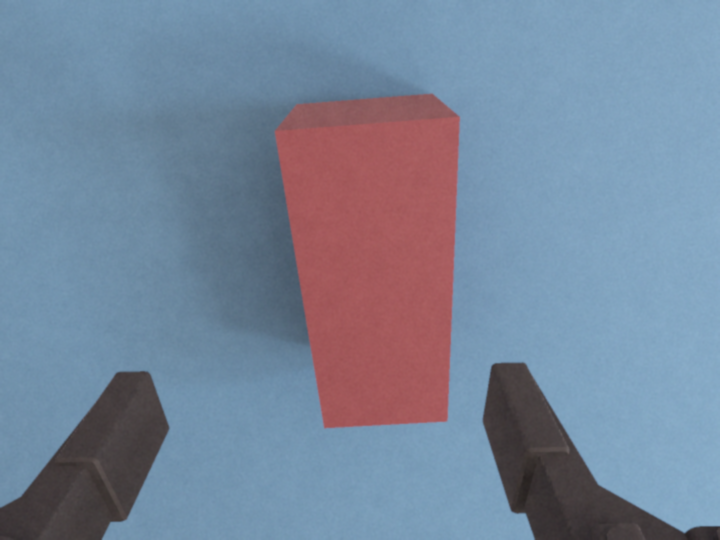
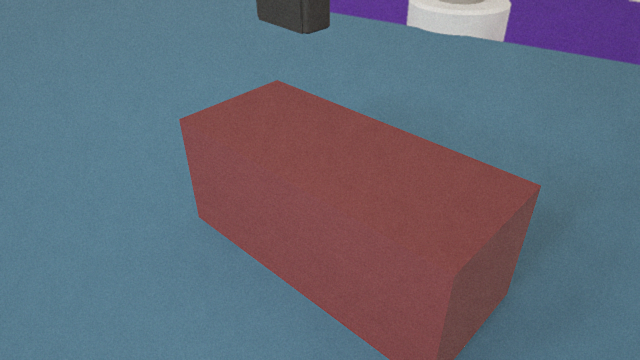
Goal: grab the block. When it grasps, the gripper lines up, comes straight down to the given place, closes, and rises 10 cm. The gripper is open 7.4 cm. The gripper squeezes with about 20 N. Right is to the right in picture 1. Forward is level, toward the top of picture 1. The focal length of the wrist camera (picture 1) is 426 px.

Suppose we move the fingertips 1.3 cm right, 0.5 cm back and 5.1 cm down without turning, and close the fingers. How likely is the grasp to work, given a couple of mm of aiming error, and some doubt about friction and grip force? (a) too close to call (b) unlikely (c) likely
a

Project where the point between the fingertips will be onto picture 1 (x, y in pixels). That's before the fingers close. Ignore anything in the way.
(373, 294)
